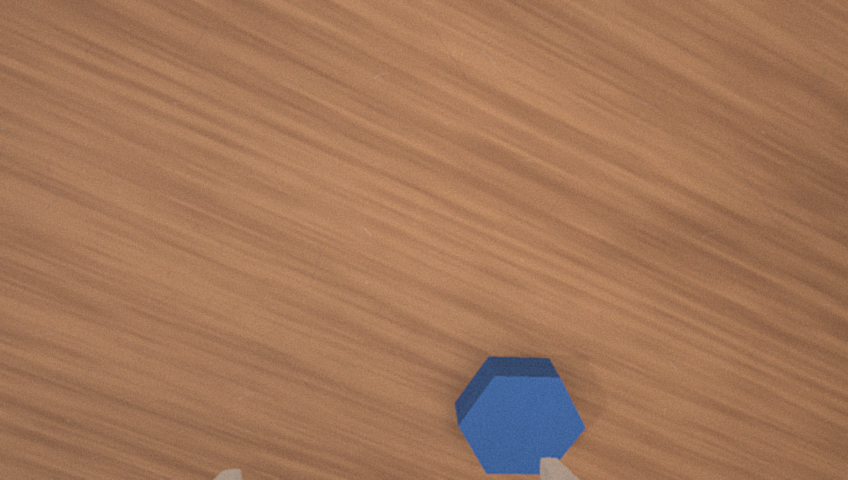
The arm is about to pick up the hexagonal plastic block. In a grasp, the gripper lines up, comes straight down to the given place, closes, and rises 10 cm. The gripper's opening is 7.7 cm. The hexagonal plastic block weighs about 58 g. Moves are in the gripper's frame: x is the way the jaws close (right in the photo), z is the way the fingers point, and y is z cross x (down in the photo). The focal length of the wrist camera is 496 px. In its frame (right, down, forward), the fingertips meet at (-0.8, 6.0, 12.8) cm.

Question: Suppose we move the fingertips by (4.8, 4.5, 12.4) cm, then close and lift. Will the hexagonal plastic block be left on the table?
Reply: Yes.
